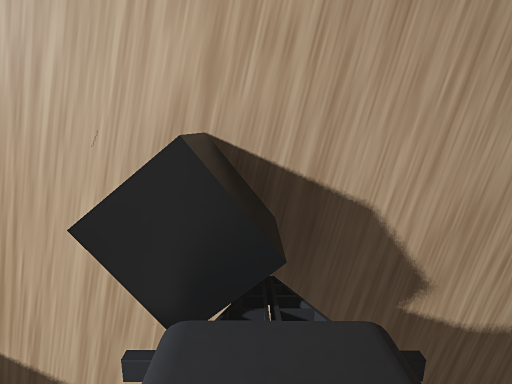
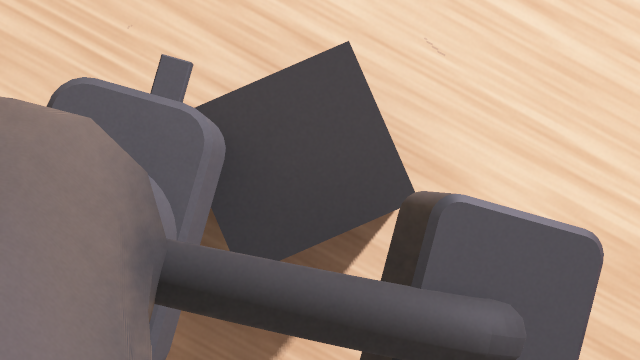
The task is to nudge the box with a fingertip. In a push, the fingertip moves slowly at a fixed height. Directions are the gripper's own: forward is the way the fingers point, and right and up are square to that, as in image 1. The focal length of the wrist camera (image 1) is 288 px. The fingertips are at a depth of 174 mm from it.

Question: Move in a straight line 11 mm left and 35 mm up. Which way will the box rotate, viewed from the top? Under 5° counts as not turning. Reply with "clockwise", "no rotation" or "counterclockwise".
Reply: counterclockwise
